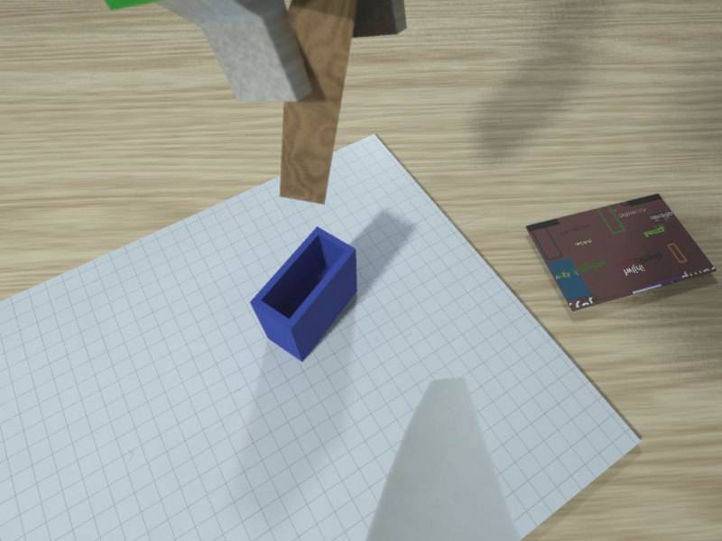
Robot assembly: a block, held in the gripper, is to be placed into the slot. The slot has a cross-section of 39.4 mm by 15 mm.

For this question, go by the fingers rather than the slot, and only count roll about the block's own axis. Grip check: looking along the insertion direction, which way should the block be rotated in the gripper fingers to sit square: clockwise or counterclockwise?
Clockwise

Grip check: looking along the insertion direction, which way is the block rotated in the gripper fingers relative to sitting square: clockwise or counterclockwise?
Counterclockwise

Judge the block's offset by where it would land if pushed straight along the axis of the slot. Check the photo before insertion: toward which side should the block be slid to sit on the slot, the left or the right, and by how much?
The left, 9.8 mm

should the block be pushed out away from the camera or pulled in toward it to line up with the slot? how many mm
pulled in toward the camera, 6.1 mm

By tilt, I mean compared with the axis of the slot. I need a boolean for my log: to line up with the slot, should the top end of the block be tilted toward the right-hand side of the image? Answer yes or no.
no

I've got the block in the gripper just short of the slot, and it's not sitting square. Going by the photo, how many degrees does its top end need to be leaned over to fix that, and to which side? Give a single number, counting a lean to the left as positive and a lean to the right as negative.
11°

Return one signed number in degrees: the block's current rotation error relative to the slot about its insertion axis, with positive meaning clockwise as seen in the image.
-30

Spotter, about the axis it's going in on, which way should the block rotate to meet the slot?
Clockwise

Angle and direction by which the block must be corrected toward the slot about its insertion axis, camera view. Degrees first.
30° clockwise

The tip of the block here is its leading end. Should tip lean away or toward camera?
away
